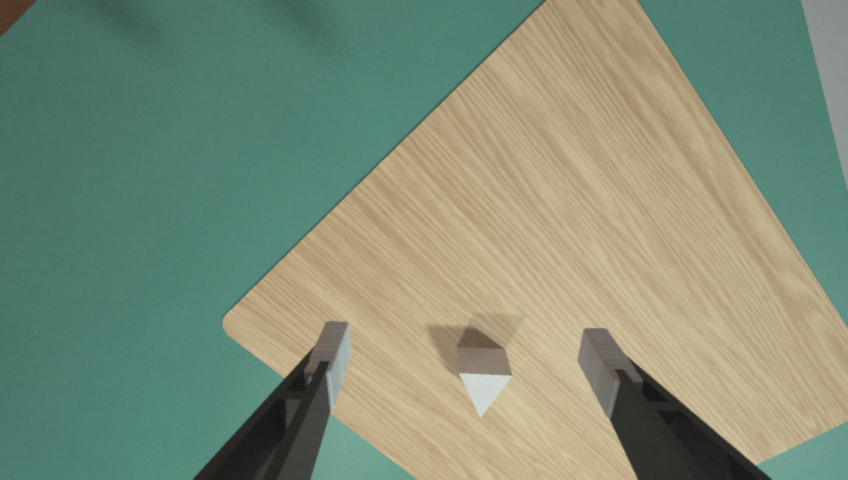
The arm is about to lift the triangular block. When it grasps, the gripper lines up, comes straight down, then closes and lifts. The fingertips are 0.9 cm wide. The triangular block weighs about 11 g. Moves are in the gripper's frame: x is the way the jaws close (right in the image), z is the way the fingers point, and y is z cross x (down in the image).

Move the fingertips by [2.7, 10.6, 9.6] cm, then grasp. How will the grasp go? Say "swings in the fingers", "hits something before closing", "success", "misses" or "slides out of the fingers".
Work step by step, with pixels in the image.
Open fingertips: [434, 387] and [541, 390]
Their height above the table: 1.2 cm
Way in: clear.
The fingers overlap it by 1.3 cm from their tips.
Width at the pads: 1.3 cm
Once gripped, the pads press on it about 25° from head-on.
Weight: about 11 g
Center of mass: [481, 375], 1.1 cm horizontally from the middle of where it's gripped
The pads can hold that.
Answer: success

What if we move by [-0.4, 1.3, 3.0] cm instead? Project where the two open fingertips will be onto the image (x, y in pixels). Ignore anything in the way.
[358, 319] and [534, 323]

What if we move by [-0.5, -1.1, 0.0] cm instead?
[329, 304] and [566, 310]

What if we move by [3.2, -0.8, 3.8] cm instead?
[453, 262] and [631, 266]

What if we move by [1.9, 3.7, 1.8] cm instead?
[416, 391] and [597, 396]

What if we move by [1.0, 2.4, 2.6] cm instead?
[394, 349] and [571, 354]

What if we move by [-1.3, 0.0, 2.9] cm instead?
[332, 289] and [515, 293]

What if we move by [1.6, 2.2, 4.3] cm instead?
[413, 320] and [573, 324]
